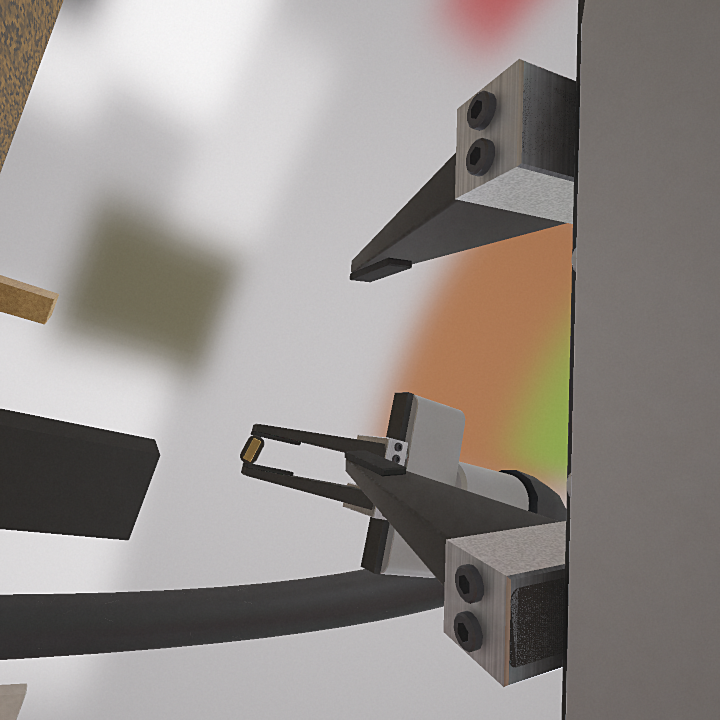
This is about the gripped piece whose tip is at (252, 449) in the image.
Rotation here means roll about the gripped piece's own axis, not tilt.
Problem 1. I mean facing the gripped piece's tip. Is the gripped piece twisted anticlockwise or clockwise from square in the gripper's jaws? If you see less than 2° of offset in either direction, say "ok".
Clockwise
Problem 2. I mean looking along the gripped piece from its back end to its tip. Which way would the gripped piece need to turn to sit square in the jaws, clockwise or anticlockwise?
Clockwise
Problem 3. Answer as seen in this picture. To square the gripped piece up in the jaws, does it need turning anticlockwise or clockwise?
Anticlockwise
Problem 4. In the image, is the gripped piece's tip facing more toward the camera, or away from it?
Toward
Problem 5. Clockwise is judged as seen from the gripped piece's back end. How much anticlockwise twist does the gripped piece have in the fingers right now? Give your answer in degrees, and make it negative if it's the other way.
+14
